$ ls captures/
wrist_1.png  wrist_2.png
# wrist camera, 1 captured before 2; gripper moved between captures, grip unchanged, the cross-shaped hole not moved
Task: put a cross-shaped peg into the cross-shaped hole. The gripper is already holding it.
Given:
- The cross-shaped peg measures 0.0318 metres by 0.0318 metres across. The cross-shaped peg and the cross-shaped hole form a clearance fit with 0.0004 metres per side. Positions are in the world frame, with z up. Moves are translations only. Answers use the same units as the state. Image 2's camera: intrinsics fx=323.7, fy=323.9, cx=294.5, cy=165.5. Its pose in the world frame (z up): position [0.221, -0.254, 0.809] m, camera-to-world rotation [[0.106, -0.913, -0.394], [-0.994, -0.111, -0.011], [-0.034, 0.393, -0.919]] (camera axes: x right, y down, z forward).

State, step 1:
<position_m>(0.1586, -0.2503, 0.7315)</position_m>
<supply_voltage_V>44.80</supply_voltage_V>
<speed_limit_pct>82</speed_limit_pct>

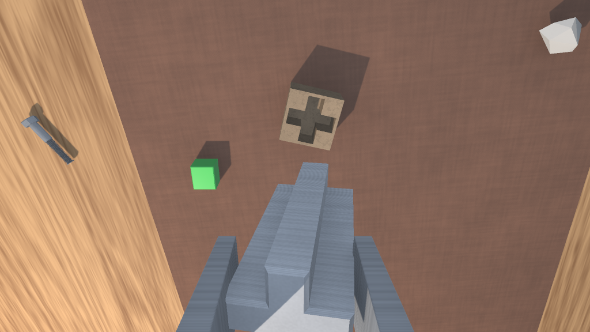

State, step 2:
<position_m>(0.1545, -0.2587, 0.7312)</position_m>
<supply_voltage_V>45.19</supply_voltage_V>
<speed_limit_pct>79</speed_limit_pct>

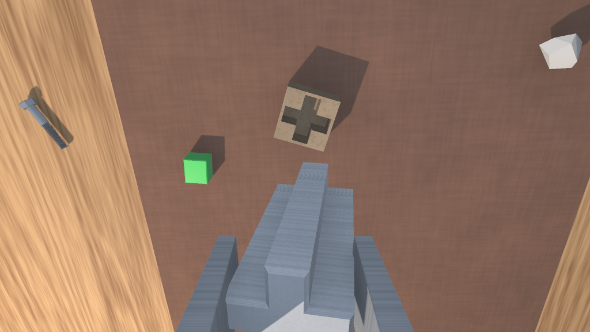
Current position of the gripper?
(0.1545, -0.2587, 0.7312)

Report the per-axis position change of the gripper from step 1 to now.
(-0.0041, -0.0084, -0.0003)

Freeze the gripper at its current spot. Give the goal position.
(0.1545, -0.2587, 0.7312)
